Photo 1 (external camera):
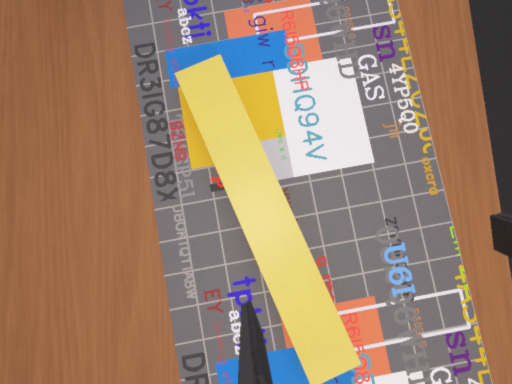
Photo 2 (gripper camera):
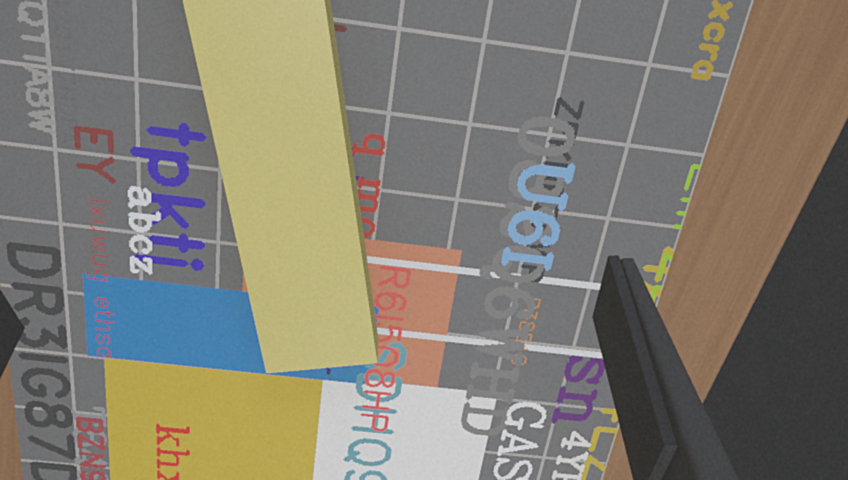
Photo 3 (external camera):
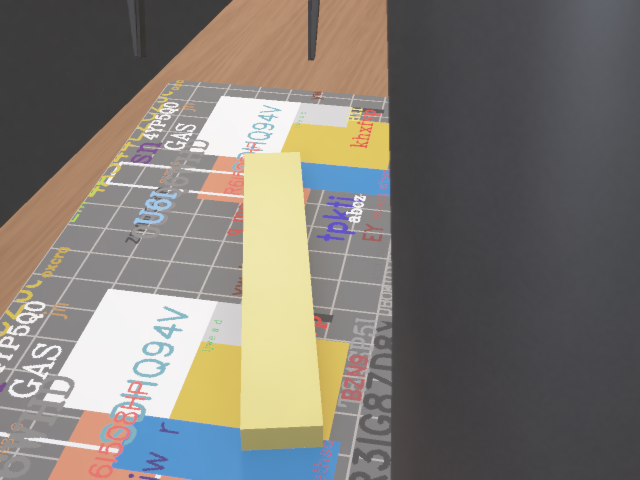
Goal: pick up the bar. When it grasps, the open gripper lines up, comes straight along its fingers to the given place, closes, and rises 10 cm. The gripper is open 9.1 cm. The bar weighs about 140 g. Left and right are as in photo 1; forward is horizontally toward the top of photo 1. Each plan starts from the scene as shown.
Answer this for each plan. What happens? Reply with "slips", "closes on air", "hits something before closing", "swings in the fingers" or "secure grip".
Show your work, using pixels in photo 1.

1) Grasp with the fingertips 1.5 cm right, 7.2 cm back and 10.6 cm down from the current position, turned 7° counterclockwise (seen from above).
Open fingertips: [281, 381] and [396, 321]
Their height above the table: 2.3 cm
Way in: clear.
Between the pads: nothing. They close 0.5 cm short of it.
Answer: closes on air

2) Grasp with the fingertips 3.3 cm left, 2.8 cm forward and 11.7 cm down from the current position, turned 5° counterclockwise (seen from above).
Open fingertips: [215, 233] and [323, 185]
Their height above the table: 1.2 cm
Way in: clear.
The fingers overlap it by 0.6 cm from their tips.
Width at the pads: 3.9 cm
Once gripped, the pads press on it head-on.
Weight: about 140 g
Center of mass: [263, 212]
The pads can hold that.
Answer: secure grip

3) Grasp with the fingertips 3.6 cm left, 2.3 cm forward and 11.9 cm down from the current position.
Open fingertips: [209, 234] and [320, 196]
Their height above the table: 1.0 cm
Way in: clear.
The fingers overlap it by 0.8 cm from their tips.
Width at the pads: 4.0 cm
Once gripped, the pads press on it about 5° from head-on.
Weight: about 140 g
Center of mass: [263, 212]
The pads can hold that.
Answer: secure grip

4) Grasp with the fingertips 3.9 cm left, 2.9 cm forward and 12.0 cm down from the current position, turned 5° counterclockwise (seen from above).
Open fingertips: [208, 231] and [314, 184]
Their height above the table: 0.9 cm
Way in: clear.
The fingers overlap it by 0.9 cm from their tips.
Width at the pads: 3.9 cm
Once gripped, the pads press on it head-on.
Weight: about 140 g
Center of mass: [263, 212]
The pads can hold that.
Answer: secure grip

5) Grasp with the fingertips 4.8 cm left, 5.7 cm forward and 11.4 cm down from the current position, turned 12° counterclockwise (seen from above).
Open fingertips: [198, 202] and [299, 142]
Their height above the table: 1.4 cm
Way in: clear.
The fingers overlap it by 0.4 cm from their tips.
Width at the pads: 4.0 cm
Once gripped, the pads press on it about 15° from head-on.
Weight: about 140 g
Center of mass: [263, 212]
The pads can hold that.
Answer: secure grip
